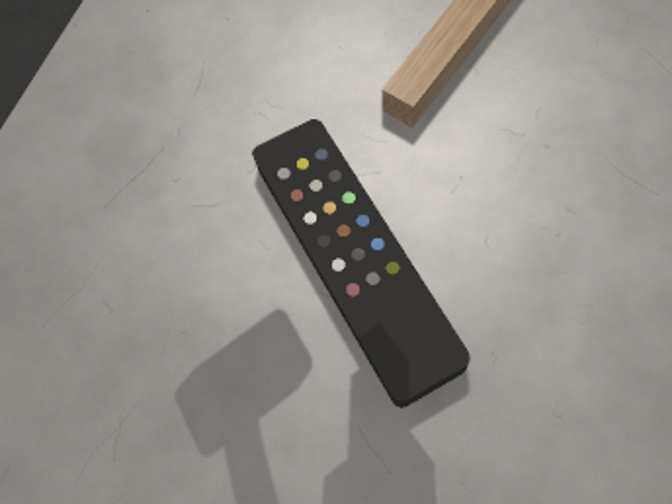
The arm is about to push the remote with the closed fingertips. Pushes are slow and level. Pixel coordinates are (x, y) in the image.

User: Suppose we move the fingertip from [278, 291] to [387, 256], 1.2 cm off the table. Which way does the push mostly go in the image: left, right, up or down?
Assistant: right

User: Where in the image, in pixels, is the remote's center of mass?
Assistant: [355, 254]

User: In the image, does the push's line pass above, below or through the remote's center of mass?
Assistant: Below it

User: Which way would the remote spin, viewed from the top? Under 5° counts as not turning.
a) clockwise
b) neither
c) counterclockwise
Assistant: c
